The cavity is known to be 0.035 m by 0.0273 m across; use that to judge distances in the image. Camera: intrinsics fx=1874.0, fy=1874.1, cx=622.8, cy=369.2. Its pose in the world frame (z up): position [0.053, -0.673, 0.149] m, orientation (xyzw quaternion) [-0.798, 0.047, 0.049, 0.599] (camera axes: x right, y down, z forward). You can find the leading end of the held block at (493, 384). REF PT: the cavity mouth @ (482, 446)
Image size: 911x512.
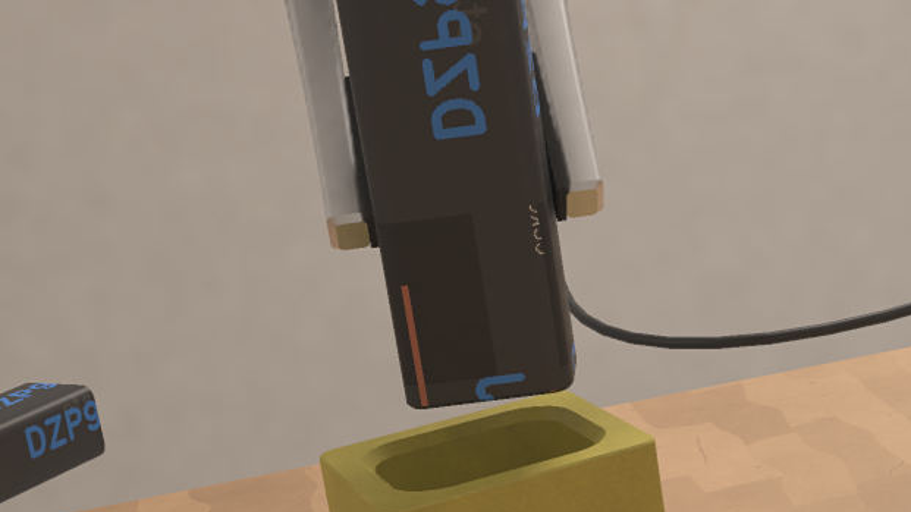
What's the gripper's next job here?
Roll the held block 26° anticlockwise, as seen from its back end. Shift the held block 3.6 mm to the left and 5.4 mm toward the viewer. Then push it straight in.

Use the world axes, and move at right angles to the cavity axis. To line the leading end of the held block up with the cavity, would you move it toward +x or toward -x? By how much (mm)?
-x, 3.0 mm

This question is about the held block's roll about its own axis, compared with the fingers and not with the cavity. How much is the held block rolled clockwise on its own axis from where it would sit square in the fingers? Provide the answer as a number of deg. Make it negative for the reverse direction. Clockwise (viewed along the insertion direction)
10

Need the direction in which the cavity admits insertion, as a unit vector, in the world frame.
[0.00, 0.00, -1.00]

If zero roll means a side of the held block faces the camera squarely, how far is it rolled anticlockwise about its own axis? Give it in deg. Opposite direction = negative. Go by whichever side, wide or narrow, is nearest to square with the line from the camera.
-7

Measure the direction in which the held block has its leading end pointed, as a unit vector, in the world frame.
[0.00, 0.00, -1.00]

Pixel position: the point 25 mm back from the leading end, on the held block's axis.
(471, 244)

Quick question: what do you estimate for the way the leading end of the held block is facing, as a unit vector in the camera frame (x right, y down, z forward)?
[0.13, 0.95, 0.28]

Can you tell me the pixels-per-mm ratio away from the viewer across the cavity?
1.8

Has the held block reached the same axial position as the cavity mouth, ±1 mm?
No

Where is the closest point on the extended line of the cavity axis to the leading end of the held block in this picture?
(474, 396)

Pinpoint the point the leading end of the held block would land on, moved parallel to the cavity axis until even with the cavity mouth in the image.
(501, 433)

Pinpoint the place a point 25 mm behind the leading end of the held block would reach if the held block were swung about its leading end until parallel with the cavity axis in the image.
(471, 244)
